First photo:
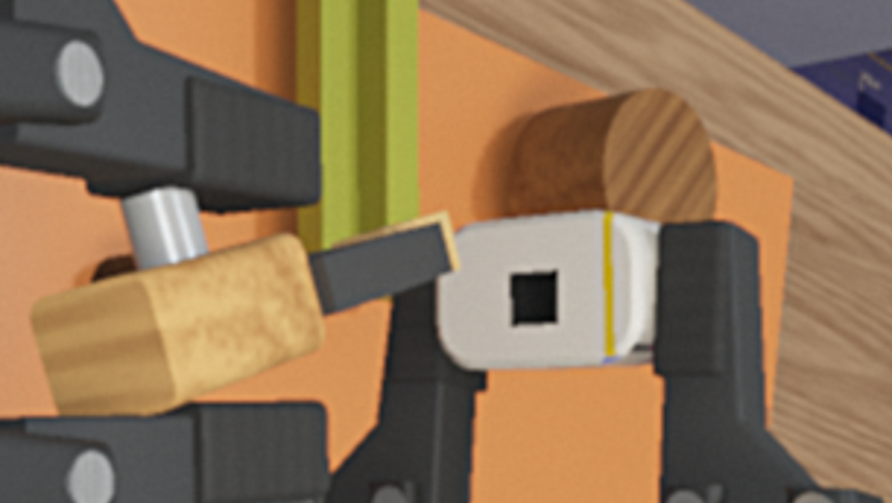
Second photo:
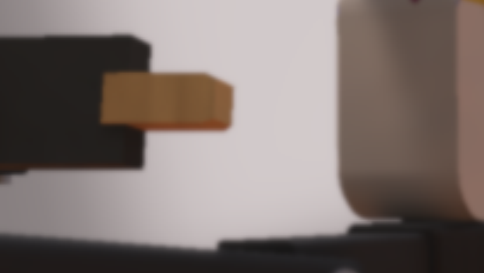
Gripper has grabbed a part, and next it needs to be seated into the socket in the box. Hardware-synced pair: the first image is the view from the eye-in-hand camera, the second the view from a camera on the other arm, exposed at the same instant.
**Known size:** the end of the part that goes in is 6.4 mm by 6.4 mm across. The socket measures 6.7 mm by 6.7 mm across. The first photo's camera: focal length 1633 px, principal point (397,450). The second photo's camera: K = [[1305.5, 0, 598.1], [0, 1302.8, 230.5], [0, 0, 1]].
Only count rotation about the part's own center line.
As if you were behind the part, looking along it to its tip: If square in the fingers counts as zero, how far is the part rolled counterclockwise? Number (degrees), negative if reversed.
8
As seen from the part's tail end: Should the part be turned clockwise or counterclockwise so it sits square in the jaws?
clockwise
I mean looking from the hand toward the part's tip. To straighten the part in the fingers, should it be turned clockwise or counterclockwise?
clockwise
